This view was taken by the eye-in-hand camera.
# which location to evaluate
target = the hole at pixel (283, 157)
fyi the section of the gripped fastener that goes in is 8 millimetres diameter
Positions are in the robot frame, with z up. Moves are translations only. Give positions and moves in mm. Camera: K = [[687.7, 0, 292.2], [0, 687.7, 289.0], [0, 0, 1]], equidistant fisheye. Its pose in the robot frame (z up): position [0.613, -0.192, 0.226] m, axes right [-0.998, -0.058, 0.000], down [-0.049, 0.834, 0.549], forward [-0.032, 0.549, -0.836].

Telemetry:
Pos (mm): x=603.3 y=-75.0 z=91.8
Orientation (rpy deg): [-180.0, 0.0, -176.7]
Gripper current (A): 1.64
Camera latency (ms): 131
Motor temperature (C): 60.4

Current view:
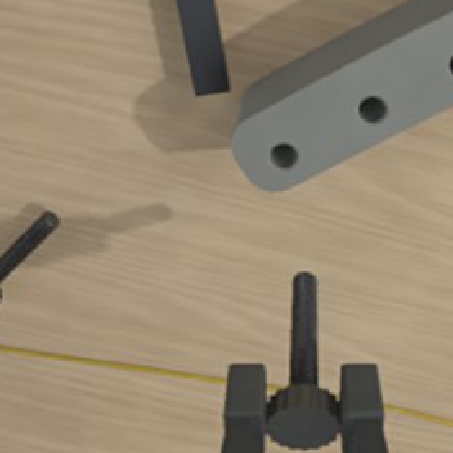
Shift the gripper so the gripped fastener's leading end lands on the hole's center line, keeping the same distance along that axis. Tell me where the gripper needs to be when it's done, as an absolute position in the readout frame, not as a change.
x=611.7 y=-108.6 z=91.8
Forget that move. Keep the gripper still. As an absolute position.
x=603.3 y=-75.0 z=91.8
